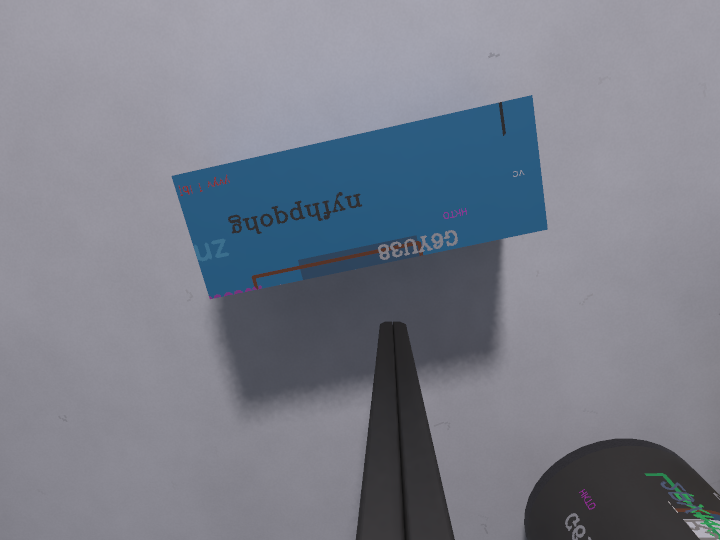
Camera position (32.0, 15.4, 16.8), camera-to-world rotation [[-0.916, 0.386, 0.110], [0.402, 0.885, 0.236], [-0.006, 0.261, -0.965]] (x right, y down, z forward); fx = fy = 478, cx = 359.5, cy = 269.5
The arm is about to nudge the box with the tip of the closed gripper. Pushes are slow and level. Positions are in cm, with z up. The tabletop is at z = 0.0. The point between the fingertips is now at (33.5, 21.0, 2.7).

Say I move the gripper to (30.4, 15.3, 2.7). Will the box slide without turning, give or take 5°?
No

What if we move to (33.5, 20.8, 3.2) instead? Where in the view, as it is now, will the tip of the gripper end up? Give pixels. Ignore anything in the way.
(389, 328)

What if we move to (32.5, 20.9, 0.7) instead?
(411, 294)

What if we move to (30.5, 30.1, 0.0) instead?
(541, 466)

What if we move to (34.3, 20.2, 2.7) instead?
(357, 317)

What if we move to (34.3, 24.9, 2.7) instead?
(413, 436)
